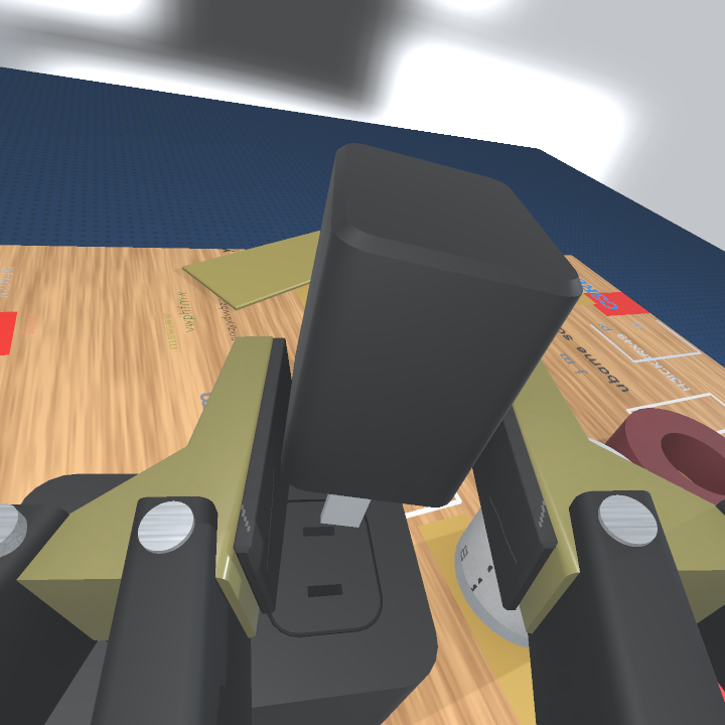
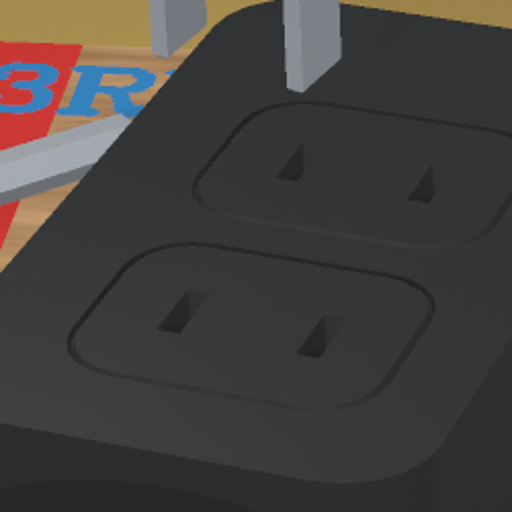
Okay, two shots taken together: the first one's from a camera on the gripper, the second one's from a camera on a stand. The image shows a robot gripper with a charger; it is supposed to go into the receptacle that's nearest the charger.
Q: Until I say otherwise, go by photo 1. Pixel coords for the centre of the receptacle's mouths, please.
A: [321, 559]
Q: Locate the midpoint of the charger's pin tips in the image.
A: [339, 489]
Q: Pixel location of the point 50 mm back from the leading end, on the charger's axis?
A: [439, 215]
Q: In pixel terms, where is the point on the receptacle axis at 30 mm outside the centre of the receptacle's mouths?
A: [352, 472]
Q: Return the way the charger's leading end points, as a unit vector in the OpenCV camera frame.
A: [-0.24, 0.75, 0.62]
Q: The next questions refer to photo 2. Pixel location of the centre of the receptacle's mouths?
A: [252, 323]
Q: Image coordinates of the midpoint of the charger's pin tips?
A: [246, 60]
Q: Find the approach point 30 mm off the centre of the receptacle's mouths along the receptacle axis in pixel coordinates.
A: [237, 6]
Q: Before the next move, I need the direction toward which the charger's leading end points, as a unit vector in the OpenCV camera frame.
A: [0.01, 0.81, 0.59]
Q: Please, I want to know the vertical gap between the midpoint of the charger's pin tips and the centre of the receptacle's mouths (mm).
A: 24.7 mm
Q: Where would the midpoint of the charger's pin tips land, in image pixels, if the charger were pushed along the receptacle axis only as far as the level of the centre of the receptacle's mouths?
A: [258, 318]
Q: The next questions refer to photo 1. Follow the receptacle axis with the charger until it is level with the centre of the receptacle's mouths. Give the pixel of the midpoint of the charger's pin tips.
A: [316, 558]
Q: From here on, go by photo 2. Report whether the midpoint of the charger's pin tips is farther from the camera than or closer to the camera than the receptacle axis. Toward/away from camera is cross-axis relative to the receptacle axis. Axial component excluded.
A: farther
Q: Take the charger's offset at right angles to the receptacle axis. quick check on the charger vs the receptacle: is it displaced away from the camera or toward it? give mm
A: away from the camera, 0.9 mm
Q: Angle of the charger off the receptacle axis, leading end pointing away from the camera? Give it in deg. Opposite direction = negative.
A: 1
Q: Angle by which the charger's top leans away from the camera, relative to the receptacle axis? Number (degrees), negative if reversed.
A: -1
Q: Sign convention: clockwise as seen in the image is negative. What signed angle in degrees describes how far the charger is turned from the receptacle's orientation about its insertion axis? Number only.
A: -9
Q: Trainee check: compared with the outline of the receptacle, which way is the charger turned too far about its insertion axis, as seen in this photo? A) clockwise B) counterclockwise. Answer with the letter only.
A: A
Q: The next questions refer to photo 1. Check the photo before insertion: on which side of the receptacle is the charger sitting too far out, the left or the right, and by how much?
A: The left, 1.0 mm
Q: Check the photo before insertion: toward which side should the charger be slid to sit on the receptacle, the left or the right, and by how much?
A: The right, 1.0 mm
